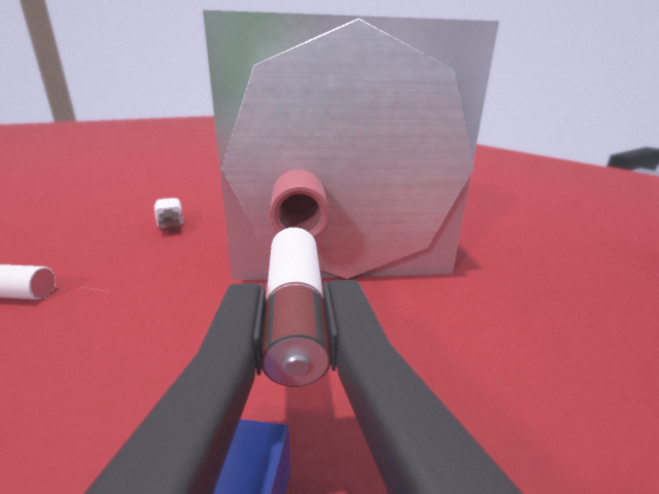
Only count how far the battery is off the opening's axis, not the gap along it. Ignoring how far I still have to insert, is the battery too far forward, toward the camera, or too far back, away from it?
It's too far back.
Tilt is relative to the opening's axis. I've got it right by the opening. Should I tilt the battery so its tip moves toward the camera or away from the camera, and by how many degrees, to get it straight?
Tip away from the camera, 2°
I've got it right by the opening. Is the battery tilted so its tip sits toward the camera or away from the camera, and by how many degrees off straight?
Tip toward the camera, 2°
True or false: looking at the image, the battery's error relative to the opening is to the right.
False
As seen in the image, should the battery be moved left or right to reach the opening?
Right
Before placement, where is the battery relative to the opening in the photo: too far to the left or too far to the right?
It's too far to the left.
